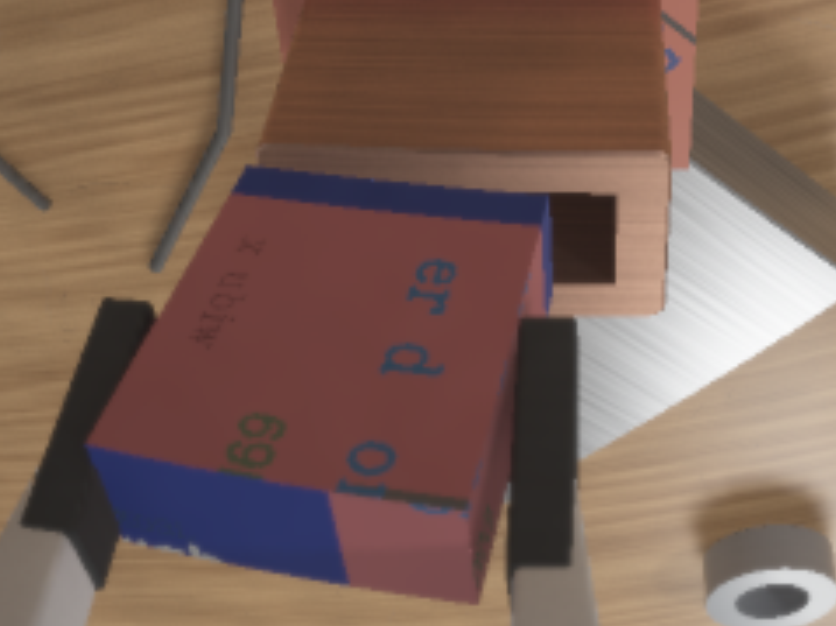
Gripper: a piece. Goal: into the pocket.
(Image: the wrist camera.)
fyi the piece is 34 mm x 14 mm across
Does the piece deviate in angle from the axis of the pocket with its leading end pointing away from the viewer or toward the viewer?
away

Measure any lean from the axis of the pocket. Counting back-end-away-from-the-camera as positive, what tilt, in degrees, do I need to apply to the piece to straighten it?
3.8 degrees

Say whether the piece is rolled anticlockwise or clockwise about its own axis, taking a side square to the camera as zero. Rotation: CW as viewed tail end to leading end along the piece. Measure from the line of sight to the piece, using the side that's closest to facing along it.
anticlockwise

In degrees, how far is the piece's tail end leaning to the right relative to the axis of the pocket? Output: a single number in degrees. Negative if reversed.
-8.0

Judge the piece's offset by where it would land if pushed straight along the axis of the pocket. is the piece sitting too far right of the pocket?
no

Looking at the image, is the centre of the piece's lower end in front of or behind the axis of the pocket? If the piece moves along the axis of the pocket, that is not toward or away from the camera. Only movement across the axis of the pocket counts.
in front

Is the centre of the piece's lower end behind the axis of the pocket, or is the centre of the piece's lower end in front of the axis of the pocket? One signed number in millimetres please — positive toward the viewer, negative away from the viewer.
+8

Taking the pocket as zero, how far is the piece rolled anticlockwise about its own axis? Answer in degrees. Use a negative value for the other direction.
+1.0

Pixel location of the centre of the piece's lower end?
(399, 230)

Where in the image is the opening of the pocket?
(466, 238)

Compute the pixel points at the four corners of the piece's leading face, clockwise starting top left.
(246, 164), (549, 194), (553, 292), (264, 260)

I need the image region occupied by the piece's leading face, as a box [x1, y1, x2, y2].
[246, 164, 553, 292]

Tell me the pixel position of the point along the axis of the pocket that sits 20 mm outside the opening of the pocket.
(453, 366)

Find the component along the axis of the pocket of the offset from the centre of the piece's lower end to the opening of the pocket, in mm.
8

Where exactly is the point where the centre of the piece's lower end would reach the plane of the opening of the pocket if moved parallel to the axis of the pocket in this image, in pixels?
(407, 181)

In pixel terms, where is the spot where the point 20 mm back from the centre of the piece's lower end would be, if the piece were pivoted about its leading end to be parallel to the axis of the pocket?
(376, 367)

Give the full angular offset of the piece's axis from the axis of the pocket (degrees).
8.8
